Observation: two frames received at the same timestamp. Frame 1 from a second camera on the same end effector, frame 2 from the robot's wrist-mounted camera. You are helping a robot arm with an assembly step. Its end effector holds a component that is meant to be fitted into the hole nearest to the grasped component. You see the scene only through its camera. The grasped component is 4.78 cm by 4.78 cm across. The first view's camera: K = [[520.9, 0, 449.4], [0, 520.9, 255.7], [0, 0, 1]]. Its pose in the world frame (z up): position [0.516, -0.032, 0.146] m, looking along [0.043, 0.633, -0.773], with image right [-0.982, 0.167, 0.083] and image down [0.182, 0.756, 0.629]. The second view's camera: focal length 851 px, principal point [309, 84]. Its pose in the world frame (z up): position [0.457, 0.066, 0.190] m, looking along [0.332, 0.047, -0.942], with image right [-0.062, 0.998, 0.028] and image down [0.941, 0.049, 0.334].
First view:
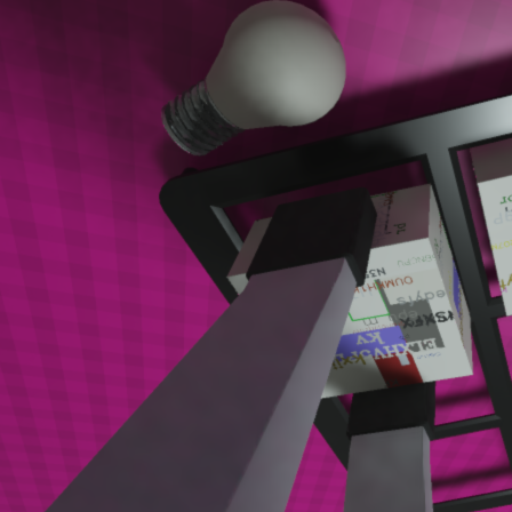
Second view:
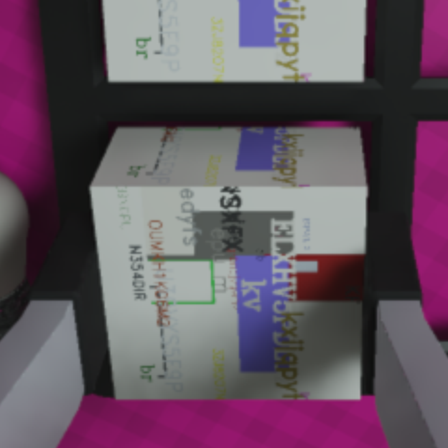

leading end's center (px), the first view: [370, 270]
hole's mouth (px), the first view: [354, 263]
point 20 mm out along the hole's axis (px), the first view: [349, 311]
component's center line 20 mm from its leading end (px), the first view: [361, 321]
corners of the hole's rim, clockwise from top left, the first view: [220, 210], [420, 161], [463, 307], [302, 342]
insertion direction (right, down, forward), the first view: [-0.08, -0.63, 0.77]
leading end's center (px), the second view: [242, 229]
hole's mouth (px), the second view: [242, 239]
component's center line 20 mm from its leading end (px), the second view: [234, 289]
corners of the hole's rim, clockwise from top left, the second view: [106, 123], [372, 122], [364, 344], [123, 346]
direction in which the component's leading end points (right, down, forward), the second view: [0.00, -0.40, 0.92]
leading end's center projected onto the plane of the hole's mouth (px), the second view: [243, 218]
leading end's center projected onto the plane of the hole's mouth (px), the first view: [371, 260]

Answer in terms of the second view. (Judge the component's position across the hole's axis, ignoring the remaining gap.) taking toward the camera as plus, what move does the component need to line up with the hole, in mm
-5.1 mm

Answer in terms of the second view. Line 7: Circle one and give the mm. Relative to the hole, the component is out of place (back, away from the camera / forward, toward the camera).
Forward, toward the camera, 5.1 mm

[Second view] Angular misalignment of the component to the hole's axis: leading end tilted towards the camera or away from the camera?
towards

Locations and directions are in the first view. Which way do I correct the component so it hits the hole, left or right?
left

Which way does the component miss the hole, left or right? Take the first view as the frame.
right
